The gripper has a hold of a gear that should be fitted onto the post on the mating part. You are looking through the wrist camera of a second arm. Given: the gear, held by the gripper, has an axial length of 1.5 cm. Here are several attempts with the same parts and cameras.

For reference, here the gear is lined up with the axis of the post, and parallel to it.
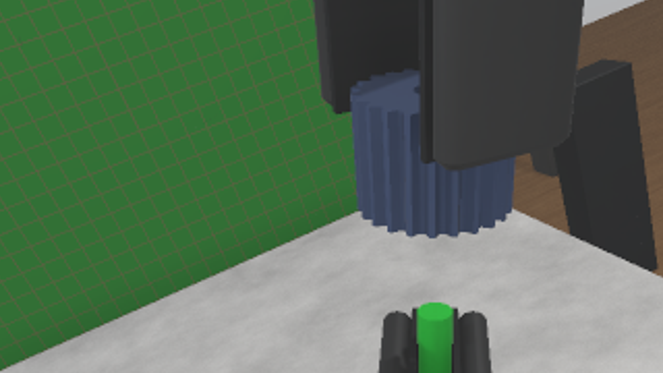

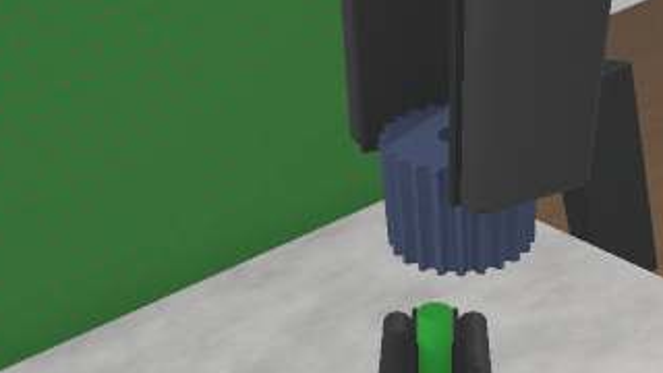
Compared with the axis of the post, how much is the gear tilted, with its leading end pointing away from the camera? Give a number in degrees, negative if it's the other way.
6
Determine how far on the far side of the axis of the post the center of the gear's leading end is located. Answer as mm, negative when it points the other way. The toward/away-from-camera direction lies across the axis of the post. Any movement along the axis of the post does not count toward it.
3
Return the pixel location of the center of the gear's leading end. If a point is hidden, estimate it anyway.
[461, 234]
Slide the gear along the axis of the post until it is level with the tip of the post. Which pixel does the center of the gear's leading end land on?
[459, 302]

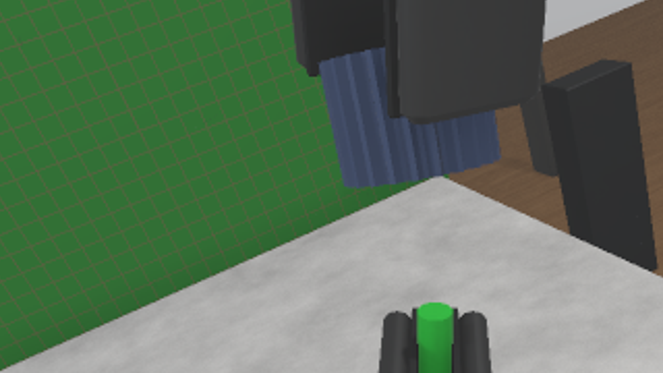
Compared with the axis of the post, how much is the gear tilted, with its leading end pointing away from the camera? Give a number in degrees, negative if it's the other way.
-16
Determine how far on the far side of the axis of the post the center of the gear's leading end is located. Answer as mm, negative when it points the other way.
0
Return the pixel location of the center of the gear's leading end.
[422, 171]
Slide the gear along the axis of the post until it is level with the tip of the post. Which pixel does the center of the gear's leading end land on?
[423, 311]

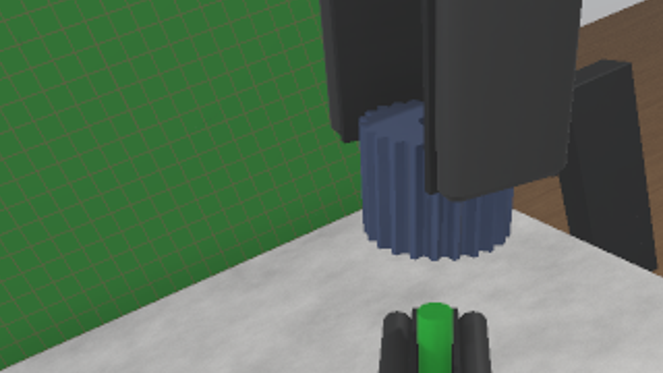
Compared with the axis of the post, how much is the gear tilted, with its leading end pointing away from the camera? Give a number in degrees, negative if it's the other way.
-1
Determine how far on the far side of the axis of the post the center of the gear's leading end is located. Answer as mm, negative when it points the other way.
3
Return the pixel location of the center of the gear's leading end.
[437, 227]
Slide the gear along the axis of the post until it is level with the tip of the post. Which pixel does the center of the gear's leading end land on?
[436, 301]

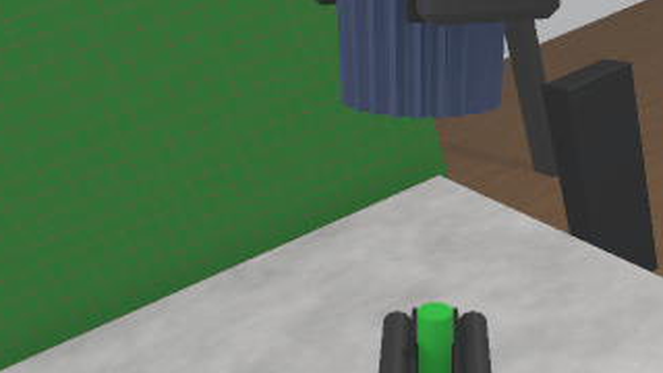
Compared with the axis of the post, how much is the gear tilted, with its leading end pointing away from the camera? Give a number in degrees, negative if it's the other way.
-5
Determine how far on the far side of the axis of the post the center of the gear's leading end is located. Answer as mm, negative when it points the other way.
5
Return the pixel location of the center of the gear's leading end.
[421, 100]
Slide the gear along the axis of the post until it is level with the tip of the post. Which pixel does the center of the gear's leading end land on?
[423, 294]

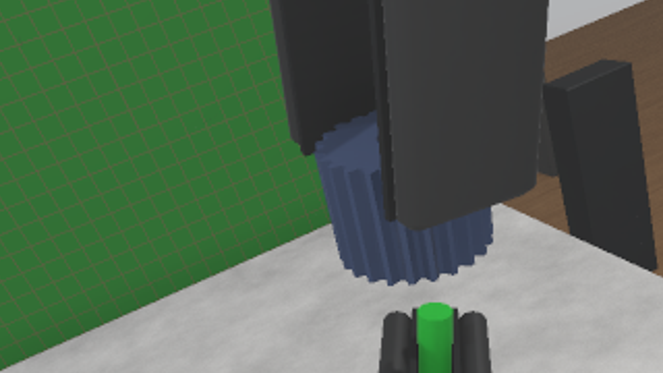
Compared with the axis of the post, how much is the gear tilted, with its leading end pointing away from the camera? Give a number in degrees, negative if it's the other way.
3
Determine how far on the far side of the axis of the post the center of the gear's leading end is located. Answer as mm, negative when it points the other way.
-3
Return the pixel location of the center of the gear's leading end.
[416, 242]
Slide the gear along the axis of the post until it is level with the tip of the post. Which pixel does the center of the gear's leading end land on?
[417, 322]

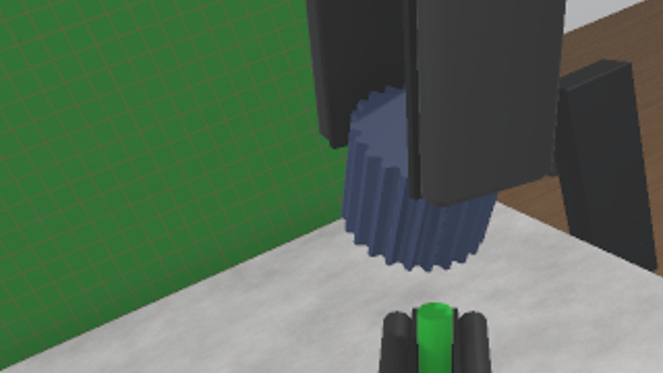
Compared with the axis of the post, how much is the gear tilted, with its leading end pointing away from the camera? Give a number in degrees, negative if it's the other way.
17
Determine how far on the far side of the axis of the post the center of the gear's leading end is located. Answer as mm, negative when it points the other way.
5
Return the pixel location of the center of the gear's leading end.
[413, 219]
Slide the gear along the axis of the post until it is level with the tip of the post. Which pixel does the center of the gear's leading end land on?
[415, 294]
